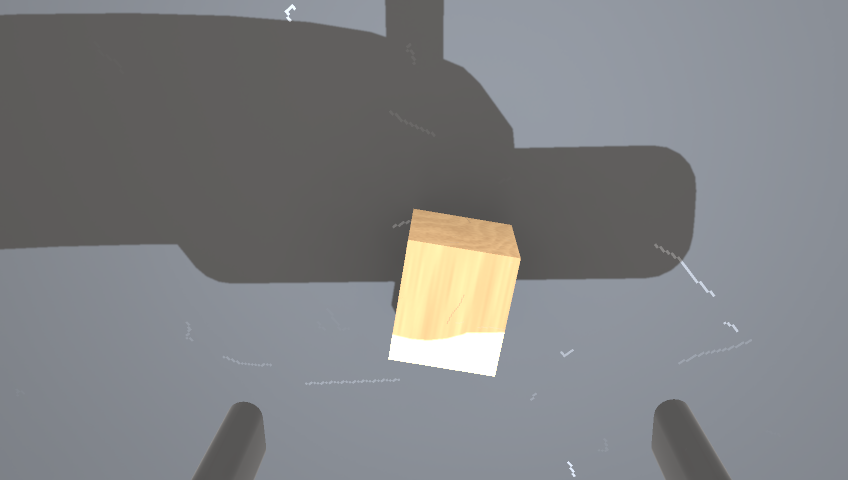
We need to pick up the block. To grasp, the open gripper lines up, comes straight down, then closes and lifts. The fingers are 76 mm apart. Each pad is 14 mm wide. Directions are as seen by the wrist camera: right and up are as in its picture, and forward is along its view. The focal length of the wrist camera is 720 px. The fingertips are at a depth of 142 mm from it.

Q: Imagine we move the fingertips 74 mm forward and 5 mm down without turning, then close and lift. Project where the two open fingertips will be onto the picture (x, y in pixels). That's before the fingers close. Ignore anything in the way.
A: (320, 381) and (573, 379)

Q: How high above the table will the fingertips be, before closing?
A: 8 mm

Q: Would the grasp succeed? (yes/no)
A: no

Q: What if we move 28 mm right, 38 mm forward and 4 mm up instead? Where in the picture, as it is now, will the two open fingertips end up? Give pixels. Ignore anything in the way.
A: (407, 375) and (713, 373)

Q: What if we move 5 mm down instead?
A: (265, 455) and (651, 454)

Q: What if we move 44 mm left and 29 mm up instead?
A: (43, 283) and (423, 278)

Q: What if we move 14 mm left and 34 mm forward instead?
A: (240, 393) and (550, 391)
